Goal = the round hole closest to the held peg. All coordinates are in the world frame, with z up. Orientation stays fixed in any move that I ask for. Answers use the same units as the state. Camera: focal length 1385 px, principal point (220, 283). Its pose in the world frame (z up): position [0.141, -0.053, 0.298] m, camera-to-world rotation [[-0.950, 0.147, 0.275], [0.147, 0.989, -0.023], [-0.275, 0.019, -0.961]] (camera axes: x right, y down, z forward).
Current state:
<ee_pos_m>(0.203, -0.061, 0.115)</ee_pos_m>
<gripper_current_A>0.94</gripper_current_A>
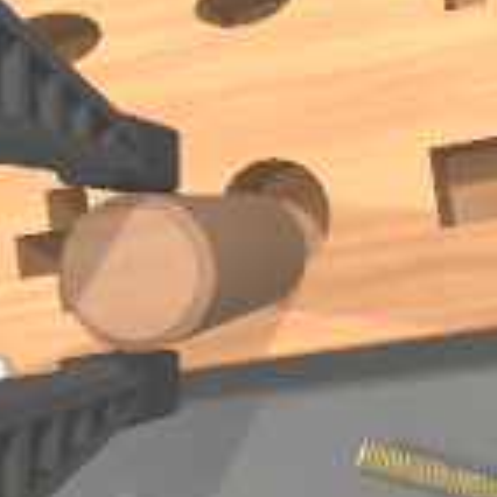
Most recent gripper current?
0.94 A

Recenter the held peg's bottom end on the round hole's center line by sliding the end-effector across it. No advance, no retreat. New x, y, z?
(0.199, -0.067, 0.115)

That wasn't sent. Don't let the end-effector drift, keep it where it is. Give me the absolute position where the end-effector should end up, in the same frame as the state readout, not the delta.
(0.203, -0.061, 0.115)
